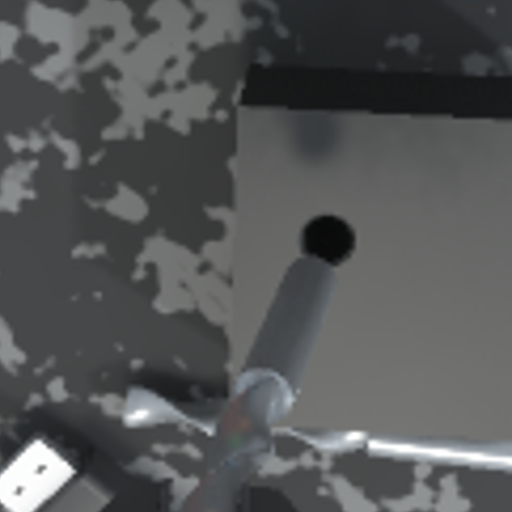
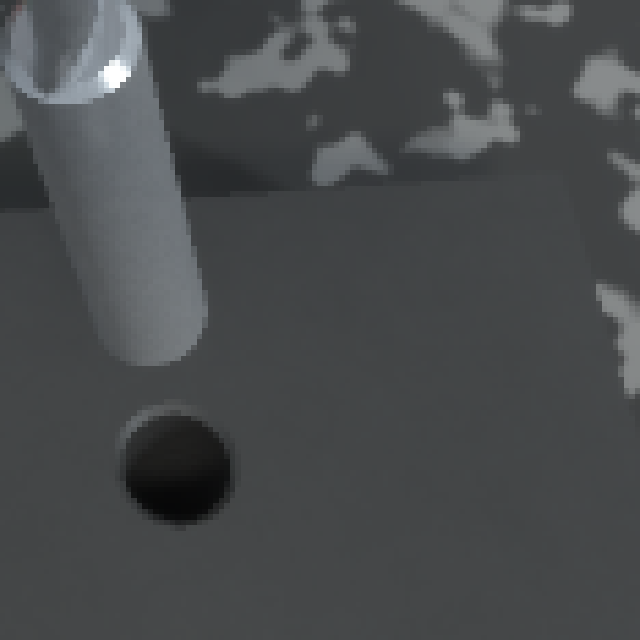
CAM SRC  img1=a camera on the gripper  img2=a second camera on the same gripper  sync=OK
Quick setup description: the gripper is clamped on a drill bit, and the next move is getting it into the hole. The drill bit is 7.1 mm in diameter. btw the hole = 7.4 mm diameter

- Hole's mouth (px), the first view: [327, 240]
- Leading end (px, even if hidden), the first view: [311, 277]
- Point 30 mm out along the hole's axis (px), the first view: [319, 331]
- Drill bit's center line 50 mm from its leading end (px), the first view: [229, 479]
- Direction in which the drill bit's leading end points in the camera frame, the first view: [0.20, -0.40, 0.89]
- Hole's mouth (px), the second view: [176, 463]
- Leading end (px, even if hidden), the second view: [150, 315]
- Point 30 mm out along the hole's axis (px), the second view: [183, 253]
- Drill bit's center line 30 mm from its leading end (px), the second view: [77, 66]
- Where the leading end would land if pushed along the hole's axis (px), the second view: [149, 434]
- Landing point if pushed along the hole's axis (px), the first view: [317, 226]
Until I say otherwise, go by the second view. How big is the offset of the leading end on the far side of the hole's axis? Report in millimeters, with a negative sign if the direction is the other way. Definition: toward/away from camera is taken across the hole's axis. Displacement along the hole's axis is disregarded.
1.8
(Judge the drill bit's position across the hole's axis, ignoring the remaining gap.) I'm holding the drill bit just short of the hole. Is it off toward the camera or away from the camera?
It's off away from the camera.
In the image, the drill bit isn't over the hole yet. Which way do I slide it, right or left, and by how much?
Right, 1.8 mm
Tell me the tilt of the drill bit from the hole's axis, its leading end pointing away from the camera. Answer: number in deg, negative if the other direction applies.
2.4
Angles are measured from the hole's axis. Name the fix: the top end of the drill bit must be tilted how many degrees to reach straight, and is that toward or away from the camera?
2.4 degrees away from the camera
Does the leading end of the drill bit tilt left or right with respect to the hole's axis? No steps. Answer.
Right
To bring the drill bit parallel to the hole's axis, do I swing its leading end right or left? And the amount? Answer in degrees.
Left, 7.2°
